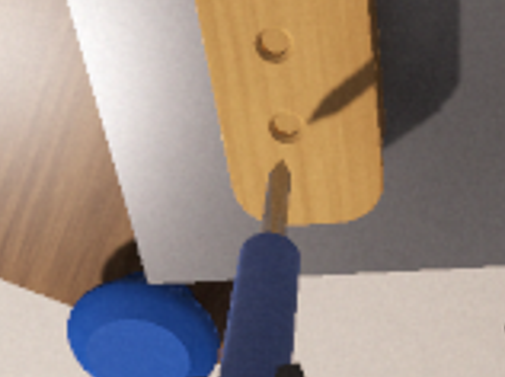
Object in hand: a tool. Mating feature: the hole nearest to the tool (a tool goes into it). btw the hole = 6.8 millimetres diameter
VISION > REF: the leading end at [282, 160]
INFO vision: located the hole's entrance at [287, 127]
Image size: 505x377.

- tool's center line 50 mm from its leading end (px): [266, 281]
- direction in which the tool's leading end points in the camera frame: [0.01, -0.60, 0.80]
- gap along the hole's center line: 9.2 mm
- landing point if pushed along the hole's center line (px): [285, 140]
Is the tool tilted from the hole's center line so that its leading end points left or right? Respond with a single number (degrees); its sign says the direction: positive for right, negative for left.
-1.5
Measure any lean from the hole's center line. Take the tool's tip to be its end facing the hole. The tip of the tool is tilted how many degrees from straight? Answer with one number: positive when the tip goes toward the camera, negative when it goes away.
-2.4°
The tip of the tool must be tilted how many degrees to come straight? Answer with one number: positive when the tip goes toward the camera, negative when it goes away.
+2.4°
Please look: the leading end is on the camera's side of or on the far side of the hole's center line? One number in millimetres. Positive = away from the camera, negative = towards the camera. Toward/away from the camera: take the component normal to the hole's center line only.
3.9
